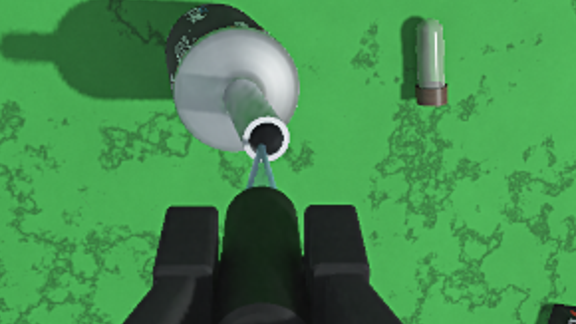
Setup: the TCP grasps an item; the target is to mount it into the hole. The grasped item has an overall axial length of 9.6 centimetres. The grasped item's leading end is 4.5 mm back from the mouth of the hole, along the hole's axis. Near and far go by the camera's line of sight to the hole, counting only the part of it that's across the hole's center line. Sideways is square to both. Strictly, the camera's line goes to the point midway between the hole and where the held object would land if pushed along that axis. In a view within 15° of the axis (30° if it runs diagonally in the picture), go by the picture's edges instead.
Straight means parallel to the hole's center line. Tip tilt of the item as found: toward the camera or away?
As found, the tip is tilted 5° away from the camera.
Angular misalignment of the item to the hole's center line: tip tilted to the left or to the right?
right
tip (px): (261, 147)
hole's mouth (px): (266, 139)
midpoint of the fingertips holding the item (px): (261, 263)
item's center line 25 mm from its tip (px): (261, 179)
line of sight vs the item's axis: 18°
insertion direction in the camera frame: [-0.19, -0.19, 0.96]
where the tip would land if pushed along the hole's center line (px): (258, 142)
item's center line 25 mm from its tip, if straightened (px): (278, 178)
